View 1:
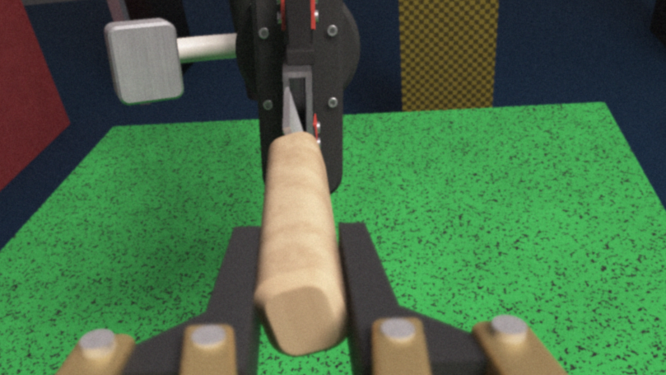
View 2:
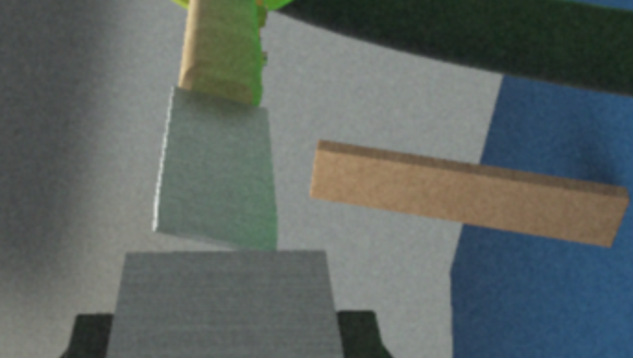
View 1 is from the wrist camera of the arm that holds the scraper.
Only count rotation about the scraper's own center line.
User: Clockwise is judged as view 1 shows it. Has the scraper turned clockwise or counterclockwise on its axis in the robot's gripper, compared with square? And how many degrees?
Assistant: 16° counterclockwise
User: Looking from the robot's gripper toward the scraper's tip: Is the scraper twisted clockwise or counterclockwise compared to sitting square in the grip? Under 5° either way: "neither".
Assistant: counterclockwise
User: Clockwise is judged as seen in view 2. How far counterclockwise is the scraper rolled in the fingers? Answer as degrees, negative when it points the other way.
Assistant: -16
